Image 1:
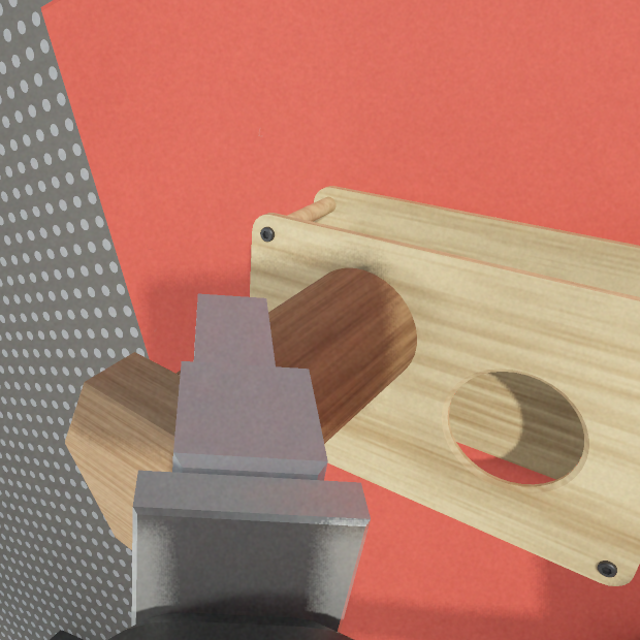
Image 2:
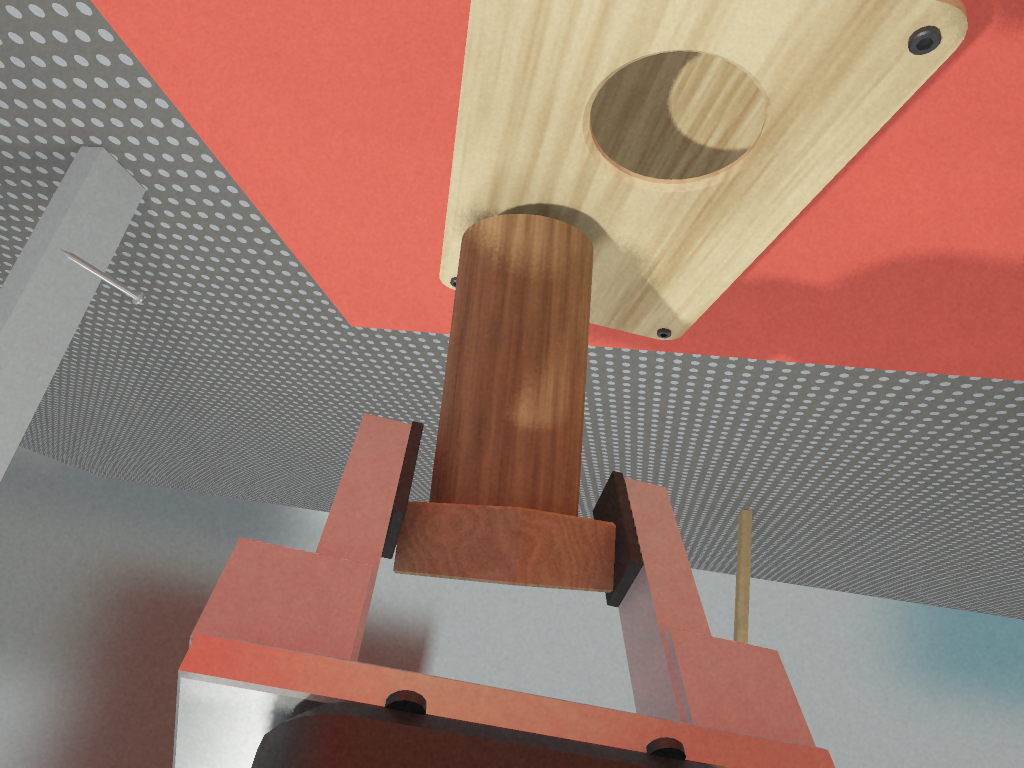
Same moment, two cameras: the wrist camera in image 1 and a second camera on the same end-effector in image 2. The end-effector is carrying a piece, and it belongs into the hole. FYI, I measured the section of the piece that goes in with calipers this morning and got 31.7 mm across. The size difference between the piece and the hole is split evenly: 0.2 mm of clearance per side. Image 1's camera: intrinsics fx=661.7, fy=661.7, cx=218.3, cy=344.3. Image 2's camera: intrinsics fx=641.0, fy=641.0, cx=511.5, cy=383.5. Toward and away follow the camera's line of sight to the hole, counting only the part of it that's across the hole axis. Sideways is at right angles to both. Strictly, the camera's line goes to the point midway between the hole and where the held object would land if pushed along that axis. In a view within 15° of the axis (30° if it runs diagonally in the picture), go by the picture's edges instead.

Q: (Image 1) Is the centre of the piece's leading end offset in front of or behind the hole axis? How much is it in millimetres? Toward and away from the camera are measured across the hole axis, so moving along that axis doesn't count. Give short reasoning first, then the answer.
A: Image 1: tip at (360, 325), hole at (510, 432)
Image 2: tip at (527, 249), hole at (673, 130)
Let g be the gap along the axis, d the offset away from image 1's camera, and s the offset to the right in image 1
s ≈ -44.7 mm
In image 1 it looks -5.7 mm out along the axis: 0.55 g + 0.81 d + 0.19 s = -5.7
In image 2 it looks -31.2 mm across the axis (right is positive): 0.73 d + 0.68 s = -31.2
Solving: g = 6.7 mm, d = -1.1 mm
Answer: in front, 1.1 mm
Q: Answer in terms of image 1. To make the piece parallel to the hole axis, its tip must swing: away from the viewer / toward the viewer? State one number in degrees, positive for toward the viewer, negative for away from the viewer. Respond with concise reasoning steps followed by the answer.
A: Tip at (360, 325)
20 mm back along its center line: (315, 360)
If it were straight, that would be at (322, 355)
The difference has a component of 9.1 px away from the viewer
At about 3.33 px/mm, that's 9.1 / 3.33 = 2.7 mm
Its back end leans asin(2.7 / 20) = 8° that way, so its tip points toward the viewer
Answer: -8
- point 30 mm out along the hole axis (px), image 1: (470, 498)
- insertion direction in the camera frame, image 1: [0.60, -0.38, 0.70]
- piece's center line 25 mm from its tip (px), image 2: (518, 347)
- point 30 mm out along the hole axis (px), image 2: (659, 262)
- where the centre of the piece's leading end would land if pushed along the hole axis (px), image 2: (531, 227)
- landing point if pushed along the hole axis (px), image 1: (371, 316)
